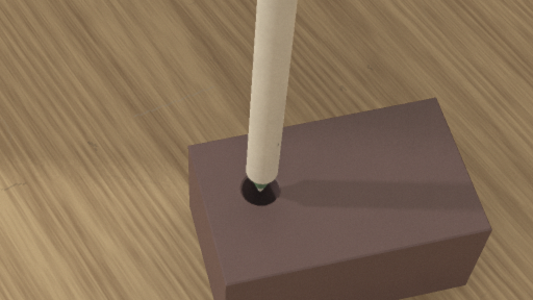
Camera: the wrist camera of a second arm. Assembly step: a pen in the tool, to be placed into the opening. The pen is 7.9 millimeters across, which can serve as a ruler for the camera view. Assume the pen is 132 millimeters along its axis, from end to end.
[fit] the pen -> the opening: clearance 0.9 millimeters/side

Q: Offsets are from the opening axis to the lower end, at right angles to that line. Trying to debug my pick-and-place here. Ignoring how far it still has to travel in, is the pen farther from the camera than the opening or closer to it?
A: Closer
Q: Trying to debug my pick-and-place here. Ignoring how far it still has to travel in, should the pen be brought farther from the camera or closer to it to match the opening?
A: Farther
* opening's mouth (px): [260, 188]
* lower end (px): [260, 190]
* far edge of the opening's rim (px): [262, 172]
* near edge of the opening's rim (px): [259, 204]
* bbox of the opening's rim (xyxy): [241, 172, 279, 204]
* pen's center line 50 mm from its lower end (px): [270, 72]
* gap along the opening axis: 1 mm
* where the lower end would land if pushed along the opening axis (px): [260, 192]
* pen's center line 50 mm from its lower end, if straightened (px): [270, 72]
